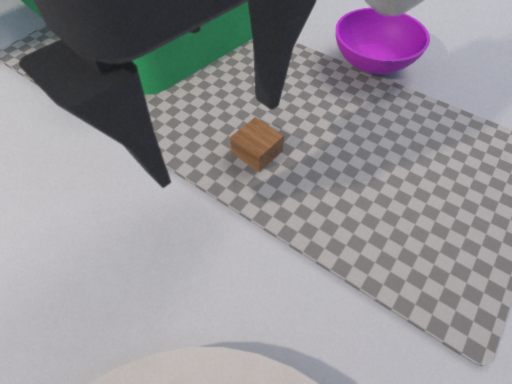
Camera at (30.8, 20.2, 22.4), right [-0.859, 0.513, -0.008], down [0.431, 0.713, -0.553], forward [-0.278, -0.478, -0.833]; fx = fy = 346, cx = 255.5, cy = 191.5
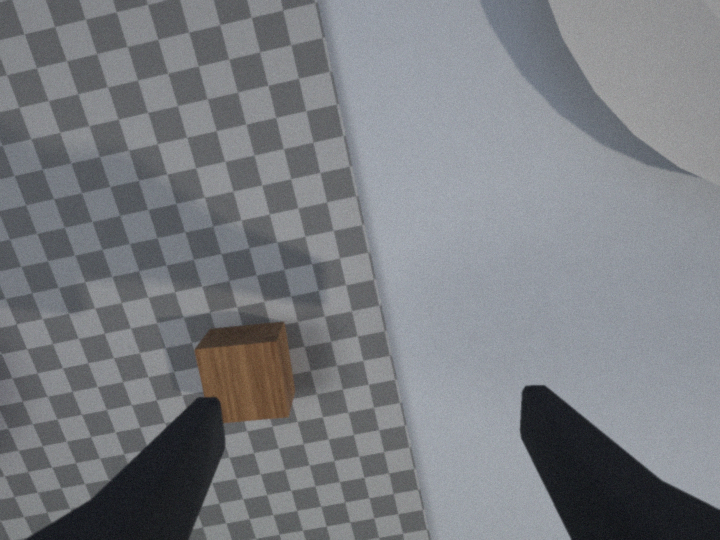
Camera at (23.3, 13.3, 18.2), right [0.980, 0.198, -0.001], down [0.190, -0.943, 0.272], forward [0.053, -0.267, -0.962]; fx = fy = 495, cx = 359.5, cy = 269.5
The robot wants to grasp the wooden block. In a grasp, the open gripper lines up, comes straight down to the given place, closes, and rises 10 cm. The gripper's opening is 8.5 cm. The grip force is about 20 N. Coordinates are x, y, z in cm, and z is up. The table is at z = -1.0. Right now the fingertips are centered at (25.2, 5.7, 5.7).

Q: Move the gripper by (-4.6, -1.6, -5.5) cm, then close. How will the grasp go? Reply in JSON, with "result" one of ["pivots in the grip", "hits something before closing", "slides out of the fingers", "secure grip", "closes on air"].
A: {"result": "secure grip"}

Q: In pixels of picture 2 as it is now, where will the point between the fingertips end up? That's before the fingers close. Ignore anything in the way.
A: (246, 352)
